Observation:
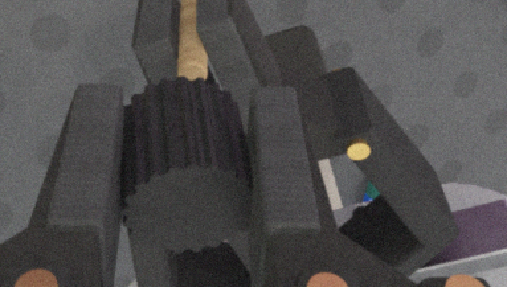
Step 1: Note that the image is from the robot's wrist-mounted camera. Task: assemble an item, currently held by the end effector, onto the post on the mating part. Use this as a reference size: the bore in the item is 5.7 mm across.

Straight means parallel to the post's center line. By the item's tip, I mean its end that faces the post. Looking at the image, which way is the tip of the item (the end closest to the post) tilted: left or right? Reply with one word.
left
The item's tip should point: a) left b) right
b
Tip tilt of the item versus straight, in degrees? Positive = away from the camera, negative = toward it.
-4°
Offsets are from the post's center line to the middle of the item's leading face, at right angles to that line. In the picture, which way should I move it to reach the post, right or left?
right
